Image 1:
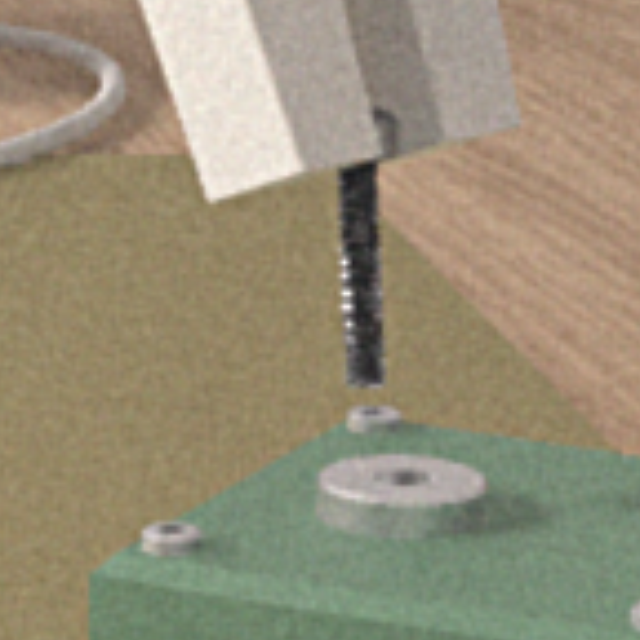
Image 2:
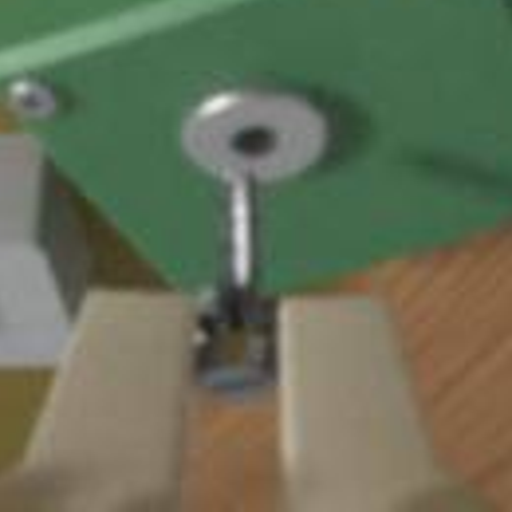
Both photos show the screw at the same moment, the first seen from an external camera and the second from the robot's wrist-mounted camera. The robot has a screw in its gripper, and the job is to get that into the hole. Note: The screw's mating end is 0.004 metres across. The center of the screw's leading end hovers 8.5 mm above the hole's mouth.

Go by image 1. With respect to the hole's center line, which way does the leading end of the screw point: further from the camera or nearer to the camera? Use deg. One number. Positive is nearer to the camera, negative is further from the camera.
0
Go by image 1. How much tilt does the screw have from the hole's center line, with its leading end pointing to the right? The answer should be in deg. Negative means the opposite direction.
4
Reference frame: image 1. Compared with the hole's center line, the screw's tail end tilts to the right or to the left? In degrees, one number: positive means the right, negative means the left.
-4
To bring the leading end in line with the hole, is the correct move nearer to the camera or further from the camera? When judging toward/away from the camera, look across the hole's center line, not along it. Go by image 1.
Nearer
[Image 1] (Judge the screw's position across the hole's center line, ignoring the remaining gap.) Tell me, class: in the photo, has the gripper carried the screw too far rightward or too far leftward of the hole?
It has carried it too far leftward.
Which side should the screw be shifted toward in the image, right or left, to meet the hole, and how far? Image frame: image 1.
Right, 3.7 mm
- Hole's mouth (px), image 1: (402, 477)
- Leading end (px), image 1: (366, 384)
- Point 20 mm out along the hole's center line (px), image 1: (409, 266)
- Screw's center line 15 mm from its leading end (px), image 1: (359, 224)
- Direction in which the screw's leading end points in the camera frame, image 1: [0.02, 0.92, 0.40]
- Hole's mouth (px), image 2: (255, 142)
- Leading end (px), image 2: (240, 183)
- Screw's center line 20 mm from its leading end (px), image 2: (237, 341)
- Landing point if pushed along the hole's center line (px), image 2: (238, 123)
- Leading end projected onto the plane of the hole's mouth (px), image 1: (363, 472)
